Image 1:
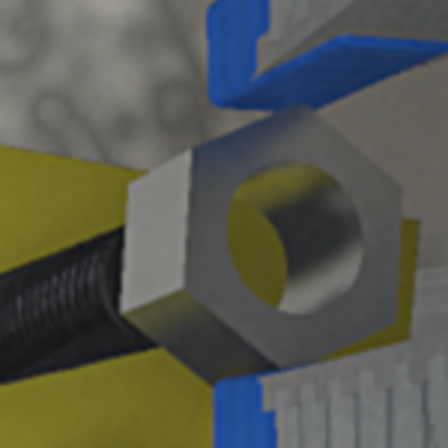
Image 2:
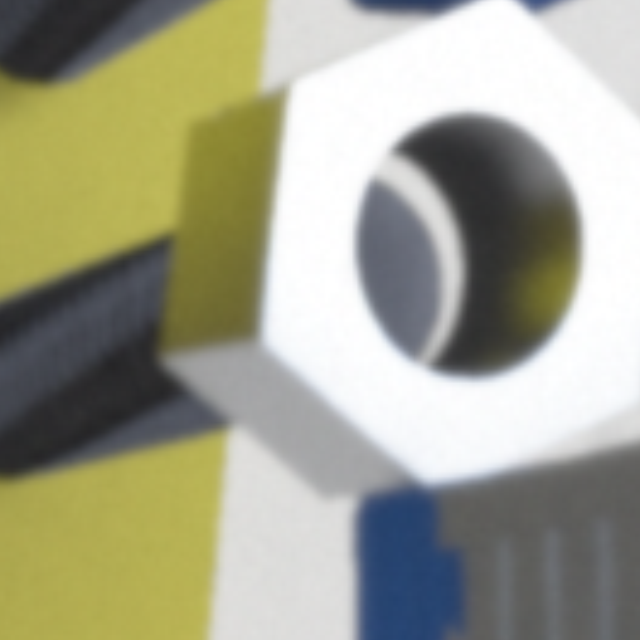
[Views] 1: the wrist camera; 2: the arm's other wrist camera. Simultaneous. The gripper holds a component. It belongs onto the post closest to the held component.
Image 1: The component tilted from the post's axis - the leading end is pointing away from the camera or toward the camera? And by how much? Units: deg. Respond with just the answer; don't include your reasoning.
1° toward
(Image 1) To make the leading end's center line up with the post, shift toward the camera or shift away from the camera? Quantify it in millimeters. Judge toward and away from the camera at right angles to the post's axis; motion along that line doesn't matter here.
3 mm toward
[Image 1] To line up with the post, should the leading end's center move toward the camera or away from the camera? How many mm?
3 mm toward
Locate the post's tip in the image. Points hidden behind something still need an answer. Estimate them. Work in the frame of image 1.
(161, 280)
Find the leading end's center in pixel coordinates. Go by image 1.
(224, 266)
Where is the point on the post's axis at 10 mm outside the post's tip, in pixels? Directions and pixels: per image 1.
(224, 260)
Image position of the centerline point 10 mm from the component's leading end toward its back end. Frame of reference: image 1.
(293, 237)
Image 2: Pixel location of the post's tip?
(348, 282)
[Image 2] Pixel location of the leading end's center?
(348, 272)
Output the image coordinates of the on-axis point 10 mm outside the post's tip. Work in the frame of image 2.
(463, 245)
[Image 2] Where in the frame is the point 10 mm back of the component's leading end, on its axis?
(468, 246)
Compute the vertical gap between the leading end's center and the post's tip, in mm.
5
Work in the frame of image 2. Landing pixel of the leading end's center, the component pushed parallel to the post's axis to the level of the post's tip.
(294, 289)
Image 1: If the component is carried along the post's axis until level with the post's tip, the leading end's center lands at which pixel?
(192, 275)
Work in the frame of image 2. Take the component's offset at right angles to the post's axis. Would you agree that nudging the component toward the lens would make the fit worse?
Yes
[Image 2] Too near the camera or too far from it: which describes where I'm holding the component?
Too near the camera.
